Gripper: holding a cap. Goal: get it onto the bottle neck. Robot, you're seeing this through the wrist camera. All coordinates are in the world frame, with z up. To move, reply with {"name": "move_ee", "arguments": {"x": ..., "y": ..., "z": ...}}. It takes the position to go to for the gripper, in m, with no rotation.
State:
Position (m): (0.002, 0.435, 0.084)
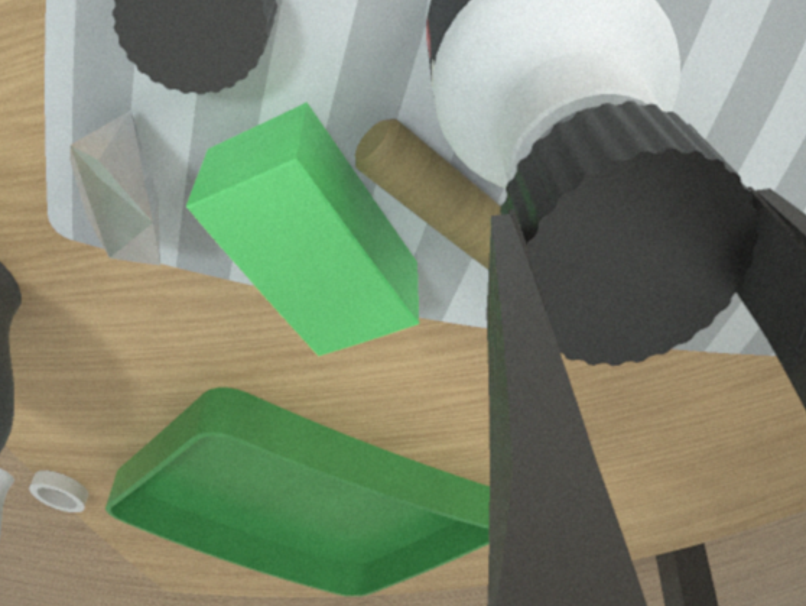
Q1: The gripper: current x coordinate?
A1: 0.002
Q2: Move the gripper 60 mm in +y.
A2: {"name": "move_ee", "arguments": {"x": 0.002, "y": 0.495, "z": 0.084}}
